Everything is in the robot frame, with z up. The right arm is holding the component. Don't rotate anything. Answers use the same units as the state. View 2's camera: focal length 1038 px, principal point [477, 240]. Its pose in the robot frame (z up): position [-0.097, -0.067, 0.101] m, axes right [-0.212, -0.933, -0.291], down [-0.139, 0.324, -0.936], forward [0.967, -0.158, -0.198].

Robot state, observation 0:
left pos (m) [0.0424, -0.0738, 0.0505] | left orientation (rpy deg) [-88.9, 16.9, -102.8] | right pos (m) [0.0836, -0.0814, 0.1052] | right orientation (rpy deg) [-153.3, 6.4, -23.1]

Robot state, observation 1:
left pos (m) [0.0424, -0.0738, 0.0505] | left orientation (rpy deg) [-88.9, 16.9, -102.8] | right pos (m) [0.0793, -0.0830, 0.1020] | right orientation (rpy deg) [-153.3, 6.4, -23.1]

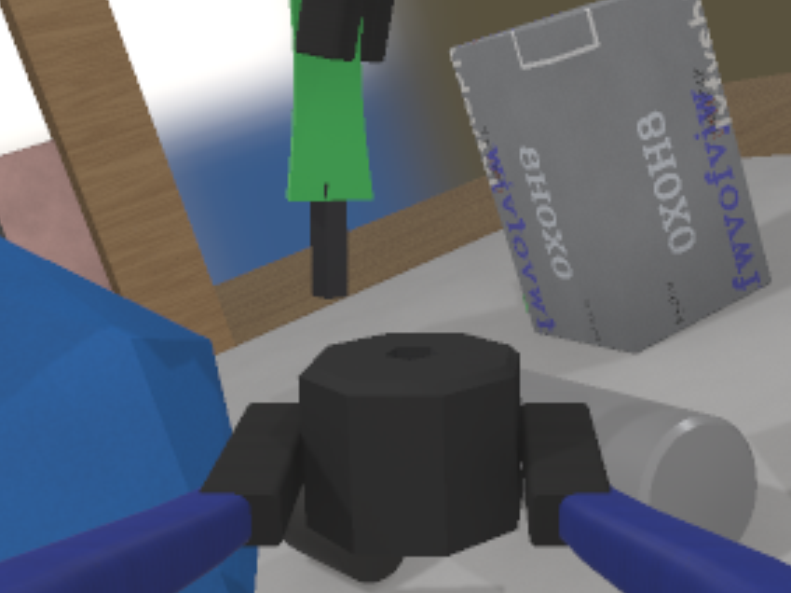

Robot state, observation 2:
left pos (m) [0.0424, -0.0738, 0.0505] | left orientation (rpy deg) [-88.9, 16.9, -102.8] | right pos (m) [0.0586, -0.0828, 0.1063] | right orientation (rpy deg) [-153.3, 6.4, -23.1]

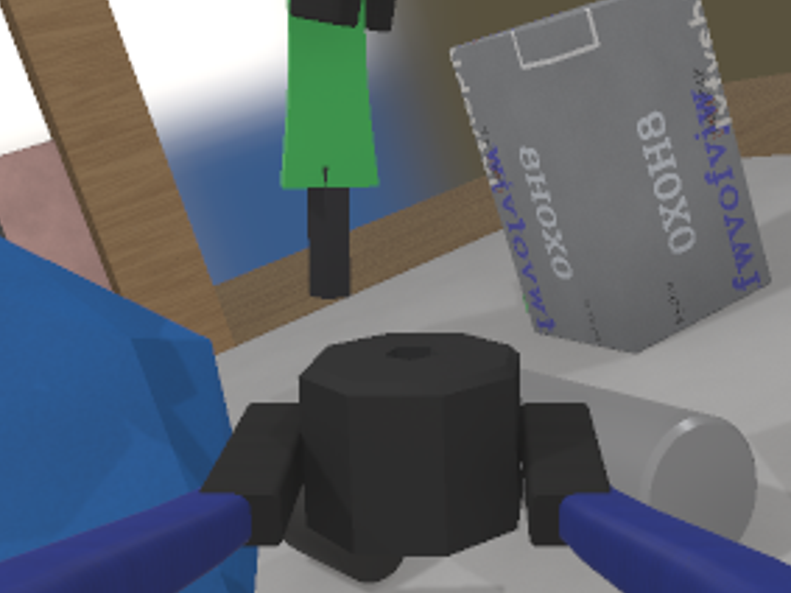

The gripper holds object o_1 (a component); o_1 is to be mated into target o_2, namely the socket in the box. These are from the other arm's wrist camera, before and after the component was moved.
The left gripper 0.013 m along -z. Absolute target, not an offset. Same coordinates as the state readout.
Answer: [0.0424, -0.0738, 0.0375]
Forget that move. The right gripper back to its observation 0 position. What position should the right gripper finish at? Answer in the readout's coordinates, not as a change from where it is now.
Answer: [0.0836, -0.0814, 0.1052]
